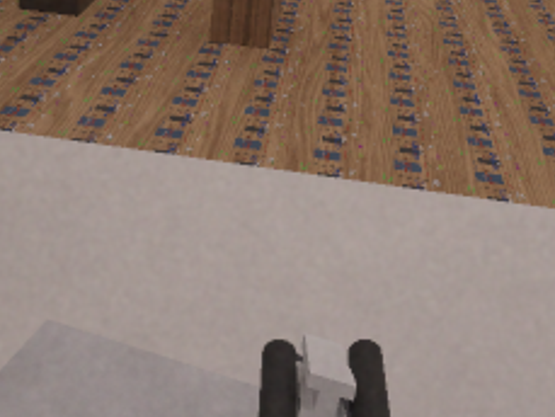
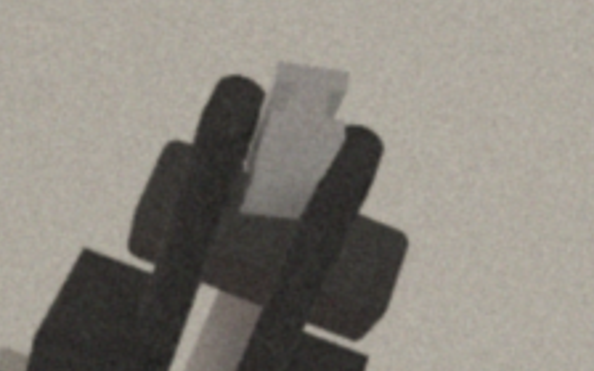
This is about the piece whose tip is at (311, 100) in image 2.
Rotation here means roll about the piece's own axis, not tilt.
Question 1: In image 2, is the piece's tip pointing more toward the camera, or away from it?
Toward
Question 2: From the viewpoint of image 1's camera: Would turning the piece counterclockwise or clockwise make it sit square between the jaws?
Counterclockwise
